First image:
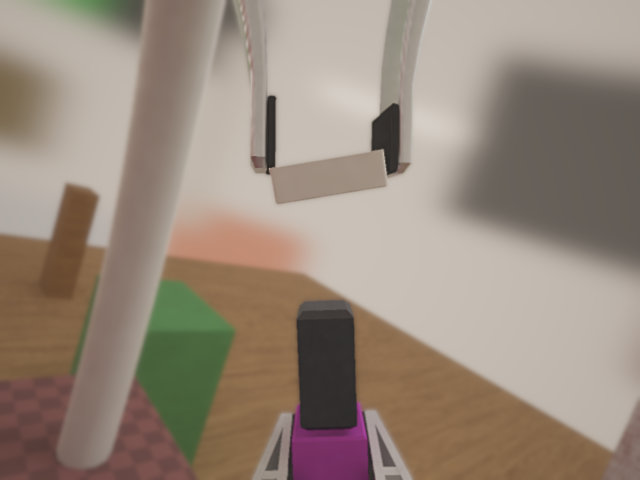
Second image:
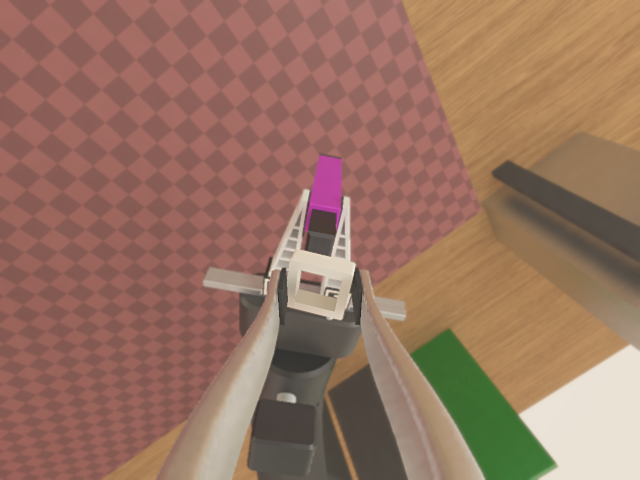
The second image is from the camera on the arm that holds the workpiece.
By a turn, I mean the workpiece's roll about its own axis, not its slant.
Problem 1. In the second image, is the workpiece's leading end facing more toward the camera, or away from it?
Away

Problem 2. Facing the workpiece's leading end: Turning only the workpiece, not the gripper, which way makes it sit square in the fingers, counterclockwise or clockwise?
Clockwise
